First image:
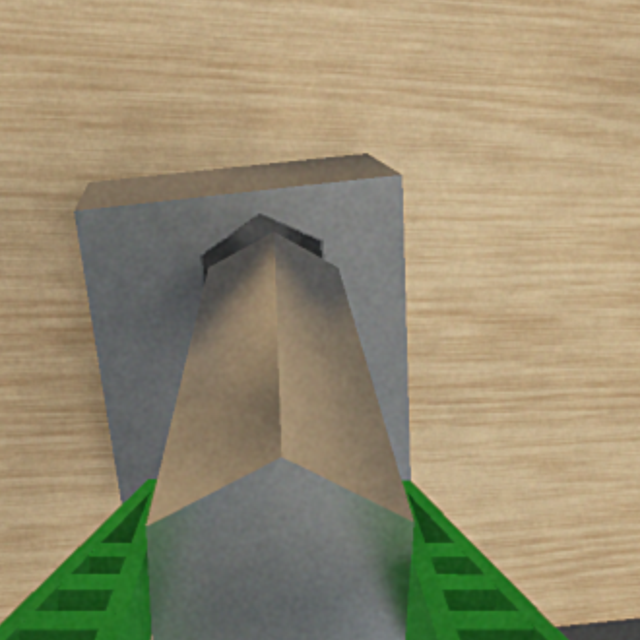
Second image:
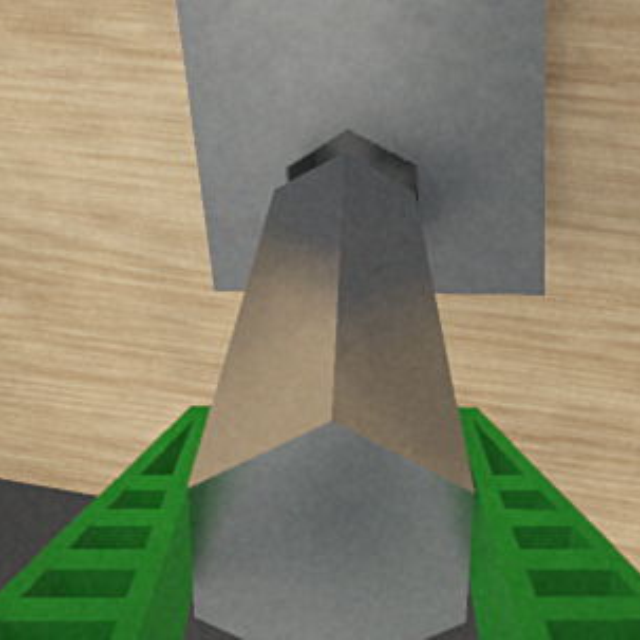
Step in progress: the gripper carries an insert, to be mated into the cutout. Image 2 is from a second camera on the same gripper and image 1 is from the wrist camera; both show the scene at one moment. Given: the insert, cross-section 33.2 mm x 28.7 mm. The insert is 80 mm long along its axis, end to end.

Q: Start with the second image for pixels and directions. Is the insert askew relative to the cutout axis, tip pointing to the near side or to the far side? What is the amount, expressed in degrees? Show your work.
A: Tip at (344, 228)
50 mm back along its center line: (337, 377)
If it were straight, that would be at (289, 377)
The difference has a component of 14.8 px to the near side
At about 5.9 px/mm, that's 14.8 / 5.9 = 2.5 mm
Its back end leans asin(2.5 / 50) = 3° that way, so its tip points to the far side
Final answer: 3° to the far side
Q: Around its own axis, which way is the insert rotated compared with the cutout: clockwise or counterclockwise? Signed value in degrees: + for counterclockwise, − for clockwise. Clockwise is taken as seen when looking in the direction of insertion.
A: -5
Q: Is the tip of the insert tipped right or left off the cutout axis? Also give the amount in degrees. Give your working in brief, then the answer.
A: Tip at (344, 228)
50 mm back along its center line: (337, 377)
If it were straight, that would be at (289, 377)
The difference has a component of 45.0 px right
At about 7.03 px/mm, that's 45.0 / 7.03 = 6.4 mm
Its back end leans asin(6.4 / 50) = 7° that way, so its tip points left
Final answer: 7° left
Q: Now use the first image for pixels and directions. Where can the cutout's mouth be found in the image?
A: (265, 281)
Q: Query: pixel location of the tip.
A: (273, 302)
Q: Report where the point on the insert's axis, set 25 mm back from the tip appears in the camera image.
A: (274, 354)
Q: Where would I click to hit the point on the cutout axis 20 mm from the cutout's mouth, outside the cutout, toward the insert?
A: (277, 313)
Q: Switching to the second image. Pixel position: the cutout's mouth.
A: (353, 202)
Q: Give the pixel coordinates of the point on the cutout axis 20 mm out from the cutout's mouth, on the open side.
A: (339, 241)
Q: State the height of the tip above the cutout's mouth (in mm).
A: 13.7
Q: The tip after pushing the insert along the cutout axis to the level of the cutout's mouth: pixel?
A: (353, 202)
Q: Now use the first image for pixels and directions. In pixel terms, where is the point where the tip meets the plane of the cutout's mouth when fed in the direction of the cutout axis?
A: (265, 281)
